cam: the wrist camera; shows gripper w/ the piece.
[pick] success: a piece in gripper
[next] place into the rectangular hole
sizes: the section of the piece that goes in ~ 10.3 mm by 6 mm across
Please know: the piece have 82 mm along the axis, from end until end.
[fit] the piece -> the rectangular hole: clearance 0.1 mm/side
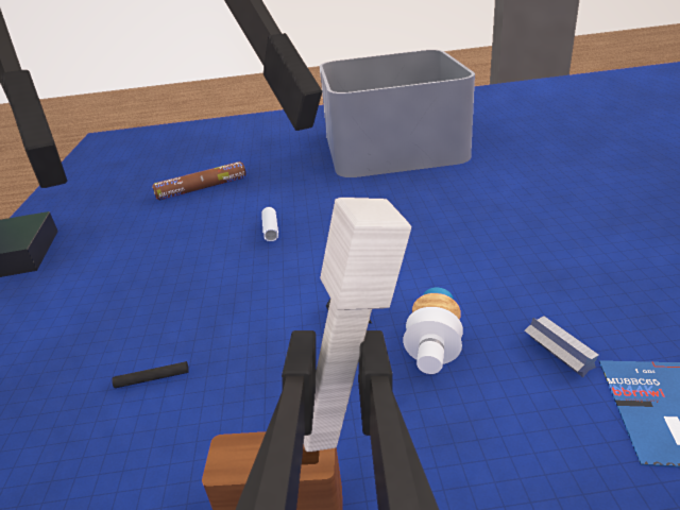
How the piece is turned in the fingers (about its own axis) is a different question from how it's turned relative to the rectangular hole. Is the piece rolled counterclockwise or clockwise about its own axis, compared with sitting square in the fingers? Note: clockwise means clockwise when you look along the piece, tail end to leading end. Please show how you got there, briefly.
Across its leading end, its midline runs from (305, 445) to (332, 441)
Square in the fingers, that would run from (304, 441) to (333, 445)
So it's rolled about 18° counterclockwise
Answer: counterclockwise

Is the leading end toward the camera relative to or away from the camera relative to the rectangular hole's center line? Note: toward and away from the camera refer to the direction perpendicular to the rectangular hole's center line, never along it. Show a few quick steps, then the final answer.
Leading end at (319, 443), rectangular hole at (303, 456)
Gap along the axis ≈ 10.4 mm
Pushed straight in, it lands at (322, 464)
Its miss has a component of 12.0 px toward the camera
Scale that way ≈ 2.59 px/mm
Offset = 12.0 / 2.59 = 4.6 mm
Answer: toward

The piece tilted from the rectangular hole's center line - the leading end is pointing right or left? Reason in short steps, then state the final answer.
Leading end at (319, 443)
50 mm back along its center line: (348, 315)
If it were straight, that would be at (298, 320)
The difference has a component of 50.9 px right
At about 3.74 px/mm, that's 50.9 / 3.74 = 13.6 mm
Its tail end leans asin(13.6 / 50) = 16° that way, so its leading end points left
Answer: left

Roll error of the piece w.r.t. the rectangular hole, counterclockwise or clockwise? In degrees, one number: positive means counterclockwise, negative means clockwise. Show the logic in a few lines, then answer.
Across its leading end, its midline runs from (305, 445) to (332, 441)
Matched to the rectangular hole, that would run from (304, 442) to (333, 445)
So it's rolled about 18° counterclockwise
Answer: 18

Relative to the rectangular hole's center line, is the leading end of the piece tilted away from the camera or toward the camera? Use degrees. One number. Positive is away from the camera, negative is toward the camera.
0

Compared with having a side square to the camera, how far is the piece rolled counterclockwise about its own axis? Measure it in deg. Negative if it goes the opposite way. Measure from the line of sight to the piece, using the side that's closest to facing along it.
27

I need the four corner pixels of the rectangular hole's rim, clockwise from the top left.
(288, 449), (319, 447), (318, 463), (286, 465)

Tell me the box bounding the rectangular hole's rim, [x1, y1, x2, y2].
[286, 447, 319, 465]

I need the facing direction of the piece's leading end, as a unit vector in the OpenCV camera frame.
[-0.18, 0.86, 0.48]

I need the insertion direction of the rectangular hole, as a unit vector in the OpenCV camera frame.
[0.09, 0.84, 0.53]
